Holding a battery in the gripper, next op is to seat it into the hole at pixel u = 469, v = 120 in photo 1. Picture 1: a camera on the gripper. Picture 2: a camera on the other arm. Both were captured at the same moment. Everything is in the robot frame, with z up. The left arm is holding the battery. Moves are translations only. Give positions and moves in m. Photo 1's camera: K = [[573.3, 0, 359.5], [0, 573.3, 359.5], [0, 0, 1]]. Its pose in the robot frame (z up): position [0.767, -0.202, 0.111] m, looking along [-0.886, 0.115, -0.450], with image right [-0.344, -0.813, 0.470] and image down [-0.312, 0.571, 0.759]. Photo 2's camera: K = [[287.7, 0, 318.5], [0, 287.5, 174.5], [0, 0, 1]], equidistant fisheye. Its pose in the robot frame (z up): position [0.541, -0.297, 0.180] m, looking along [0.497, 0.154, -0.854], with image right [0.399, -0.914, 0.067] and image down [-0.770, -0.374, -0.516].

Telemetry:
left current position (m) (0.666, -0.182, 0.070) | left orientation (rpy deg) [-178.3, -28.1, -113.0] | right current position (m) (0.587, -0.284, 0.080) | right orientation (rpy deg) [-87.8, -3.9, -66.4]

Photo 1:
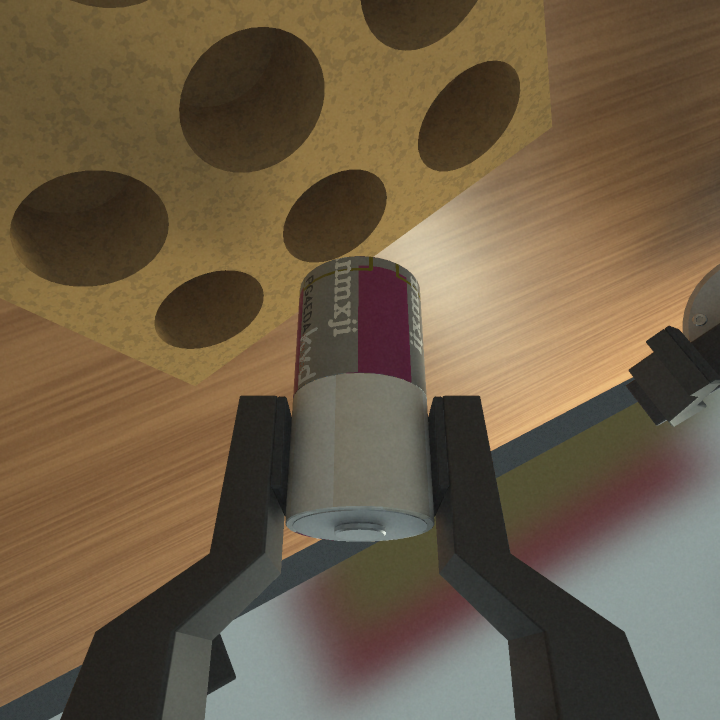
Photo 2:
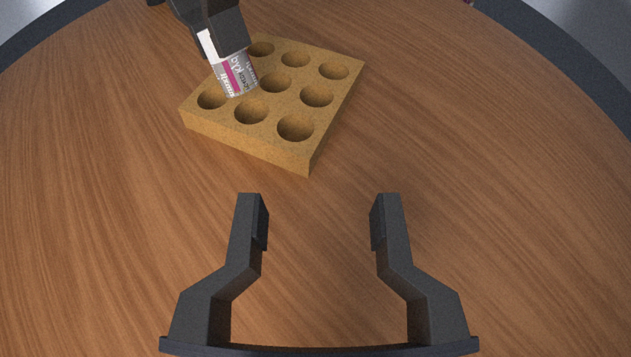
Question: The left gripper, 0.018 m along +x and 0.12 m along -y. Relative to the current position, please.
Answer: (0.018, -0.120, 0.000)
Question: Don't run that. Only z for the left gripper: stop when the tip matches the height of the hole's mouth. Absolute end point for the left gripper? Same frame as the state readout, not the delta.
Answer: (0.666, -0.182, 0.049)
